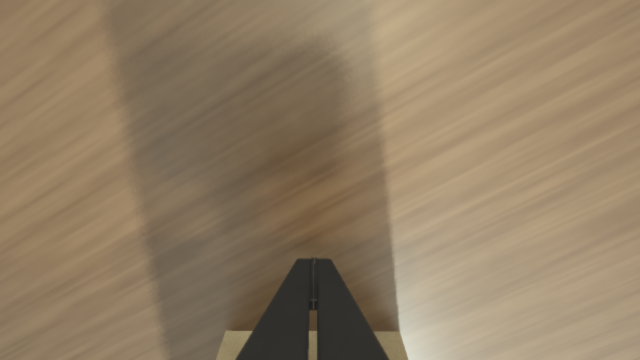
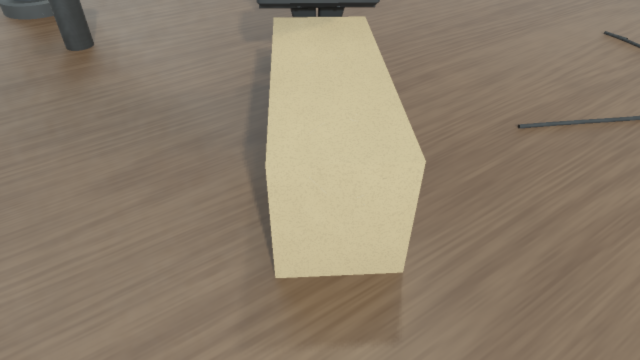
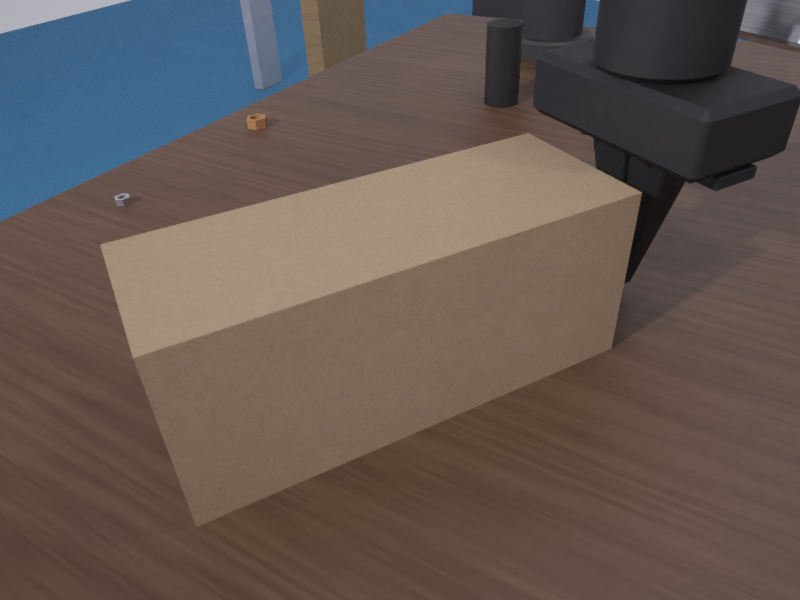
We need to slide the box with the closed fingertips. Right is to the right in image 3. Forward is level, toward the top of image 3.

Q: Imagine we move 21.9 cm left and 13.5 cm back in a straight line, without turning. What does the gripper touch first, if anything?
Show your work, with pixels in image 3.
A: Path of the gripper's tip: (618, 278) to (133, 496)
Height above the table: 0.5 cm to 0.5 cm
After 2.4 cm, the body of the gripper hits the box at (528, 133).
Answer: The box
